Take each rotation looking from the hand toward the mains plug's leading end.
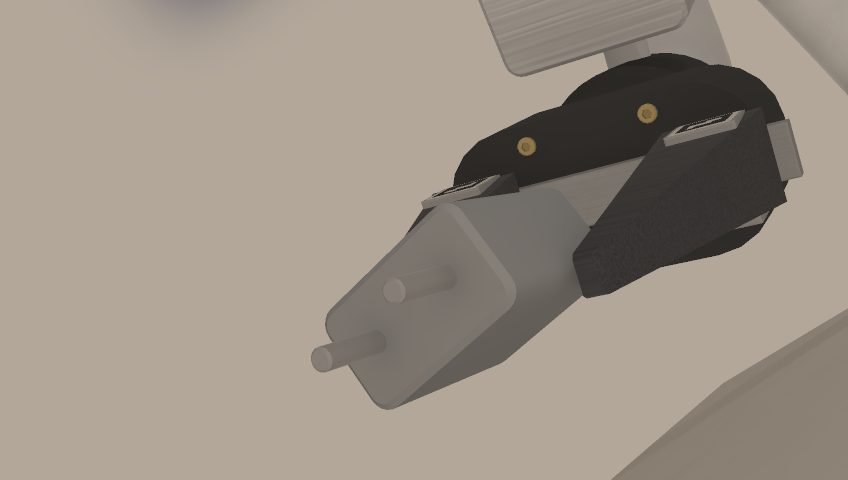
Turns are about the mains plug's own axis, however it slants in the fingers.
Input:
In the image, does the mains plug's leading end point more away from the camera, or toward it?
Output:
toward
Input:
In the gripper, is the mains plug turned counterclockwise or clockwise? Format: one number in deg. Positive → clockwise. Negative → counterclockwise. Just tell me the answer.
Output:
26
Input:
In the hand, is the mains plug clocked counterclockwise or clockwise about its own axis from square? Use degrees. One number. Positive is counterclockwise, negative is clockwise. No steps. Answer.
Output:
-26
